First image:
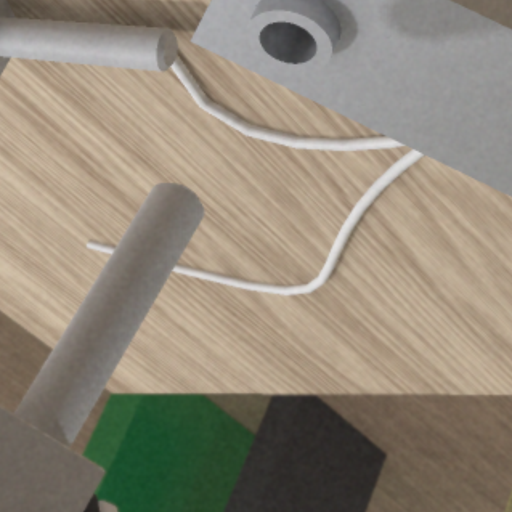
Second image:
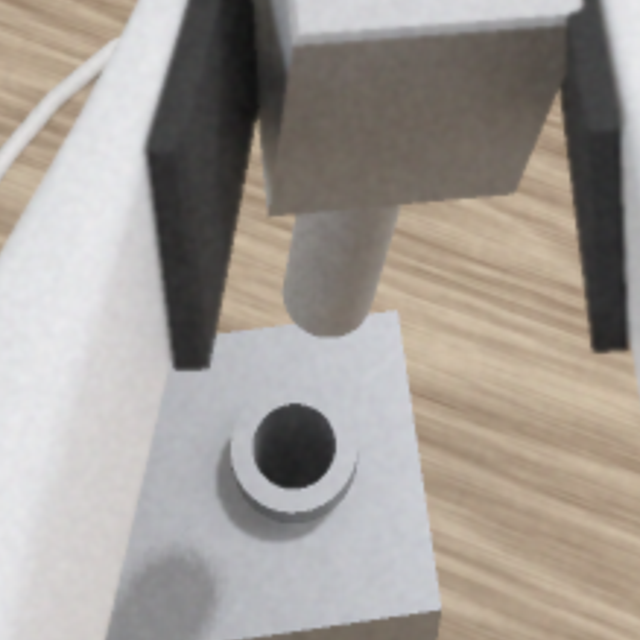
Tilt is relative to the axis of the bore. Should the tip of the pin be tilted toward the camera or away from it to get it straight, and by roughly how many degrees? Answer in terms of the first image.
Toward the camera, 4°
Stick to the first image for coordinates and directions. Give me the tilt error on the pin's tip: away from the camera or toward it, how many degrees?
Away from the camera, 4°
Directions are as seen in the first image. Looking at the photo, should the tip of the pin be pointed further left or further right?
It should be pointed further left.
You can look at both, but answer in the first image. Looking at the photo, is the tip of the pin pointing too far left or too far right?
It's pointing too far right.
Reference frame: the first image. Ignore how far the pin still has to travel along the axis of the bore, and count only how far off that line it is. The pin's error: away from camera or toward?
Away from the camera.
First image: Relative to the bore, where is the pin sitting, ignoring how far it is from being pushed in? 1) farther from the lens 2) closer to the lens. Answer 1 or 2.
1
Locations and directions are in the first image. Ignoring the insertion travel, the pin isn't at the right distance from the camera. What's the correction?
Bring it closer to the camera.
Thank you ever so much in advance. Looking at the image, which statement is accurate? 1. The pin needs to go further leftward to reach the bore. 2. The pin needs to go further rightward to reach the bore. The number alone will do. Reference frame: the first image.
2
